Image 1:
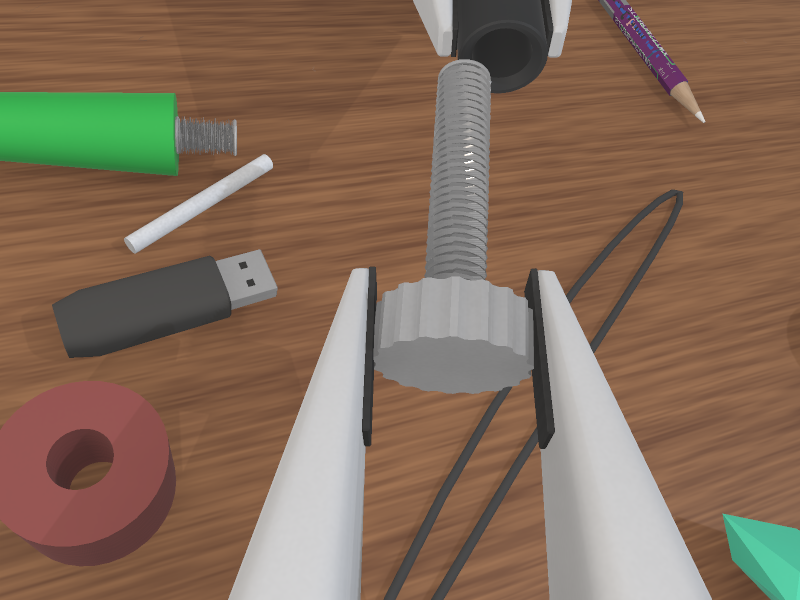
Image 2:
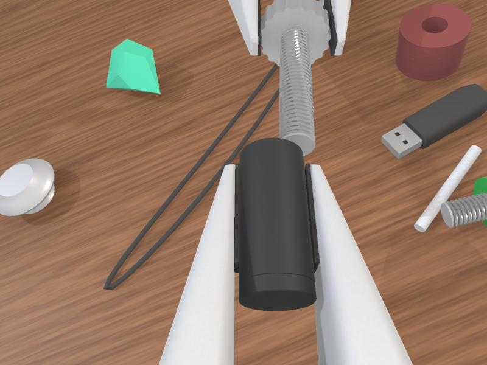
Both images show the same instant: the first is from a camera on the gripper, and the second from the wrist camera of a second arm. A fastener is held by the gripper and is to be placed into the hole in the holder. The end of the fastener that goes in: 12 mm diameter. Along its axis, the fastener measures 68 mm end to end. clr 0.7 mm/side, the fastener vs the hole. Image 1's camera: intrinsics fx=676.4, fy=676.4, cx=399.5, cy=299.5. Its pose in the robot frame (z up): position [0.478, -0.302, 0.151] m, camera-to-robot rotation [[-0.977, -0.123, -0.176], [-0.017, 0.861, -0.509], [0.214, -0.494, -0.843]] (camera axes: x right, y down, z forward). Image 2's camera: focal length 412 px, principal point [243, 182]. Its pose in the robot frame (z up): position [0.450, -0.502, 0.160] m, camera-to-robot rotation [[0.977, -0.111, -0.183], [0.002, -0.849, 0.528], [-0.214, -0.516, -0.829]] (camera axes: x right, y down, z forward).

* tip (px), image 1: [464, 77]
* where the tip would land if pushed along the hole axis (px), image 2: [298, 158]

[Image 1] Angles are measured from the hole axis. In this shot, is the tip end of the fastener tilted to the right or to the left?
It's tilted to the right.

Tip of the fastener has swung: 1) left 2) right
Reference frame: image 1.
2

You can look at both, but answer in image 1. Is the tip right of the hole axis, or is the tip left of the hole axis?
left

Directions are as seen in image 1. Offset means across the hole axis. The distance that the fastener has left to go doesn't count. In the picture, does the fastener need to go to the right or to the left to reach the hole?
It needs to go to the right.

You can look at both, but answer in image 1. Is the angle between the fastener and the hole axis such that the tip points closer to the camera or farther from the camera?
closer
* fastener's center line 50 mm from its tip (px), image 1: [455, 276]
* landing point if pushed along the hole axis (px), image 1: [463, 63]
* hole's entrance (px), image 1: [502, 59]
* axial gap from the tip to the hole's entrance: 4.7 mm
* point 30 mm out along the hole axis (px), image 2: [268, 86]
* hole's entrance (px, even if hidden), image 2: [271, 156]
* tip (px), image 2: [297, 146]

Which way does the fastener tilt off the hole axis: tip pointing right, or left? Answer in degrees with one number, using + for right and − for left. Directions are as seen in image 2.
-3
